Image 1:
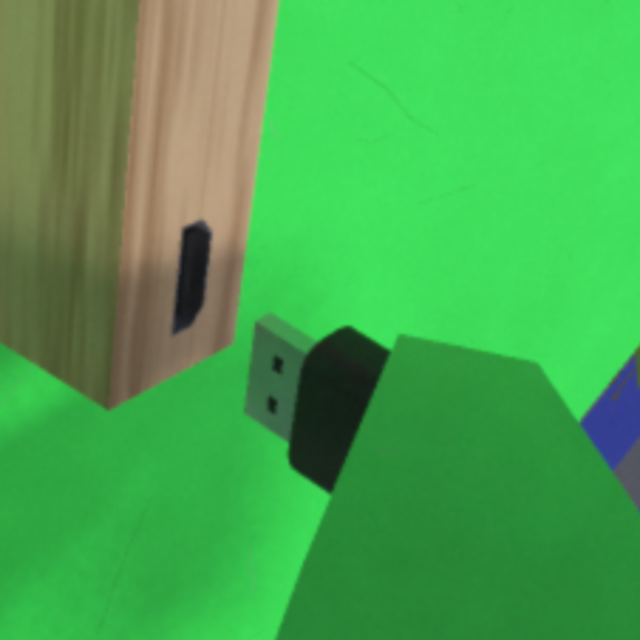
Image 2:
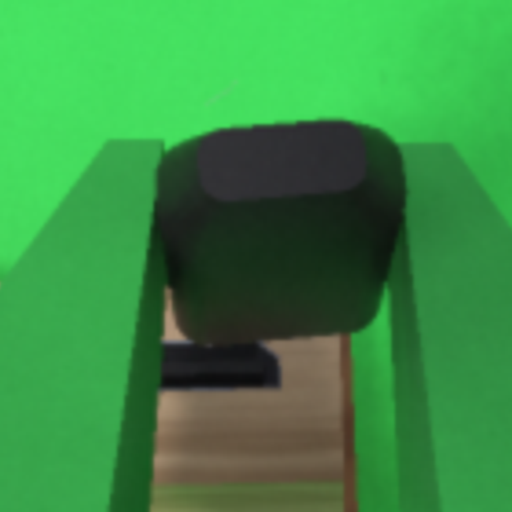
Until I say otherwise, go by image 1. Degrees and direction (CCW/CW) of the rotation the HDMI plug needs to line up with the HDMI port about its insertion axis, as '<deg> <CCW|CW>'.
4 CW
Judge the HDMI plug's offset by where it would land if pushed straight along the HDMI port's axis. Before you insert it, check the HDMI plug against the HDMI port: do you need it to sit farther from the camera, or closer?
Closer
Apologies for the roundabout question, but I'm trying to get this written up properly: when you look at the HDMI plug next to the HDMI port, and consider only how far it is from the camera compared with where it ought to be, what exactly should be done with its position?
Move it closer to the camera
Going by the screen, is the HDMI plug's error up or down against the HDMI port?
The error is down on the screen.
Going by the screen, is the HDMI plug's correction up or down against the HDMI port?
The correction is up on the screen.
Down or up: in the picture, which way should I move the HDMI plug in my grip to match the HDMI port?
up
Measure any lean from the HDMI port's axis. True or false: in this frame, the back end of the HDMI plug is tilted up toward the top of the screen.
False
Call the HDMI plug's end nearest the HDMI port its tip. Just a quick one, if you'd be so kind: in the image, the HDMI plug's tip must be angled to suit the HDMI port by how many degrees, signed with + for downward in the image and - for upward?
+3°
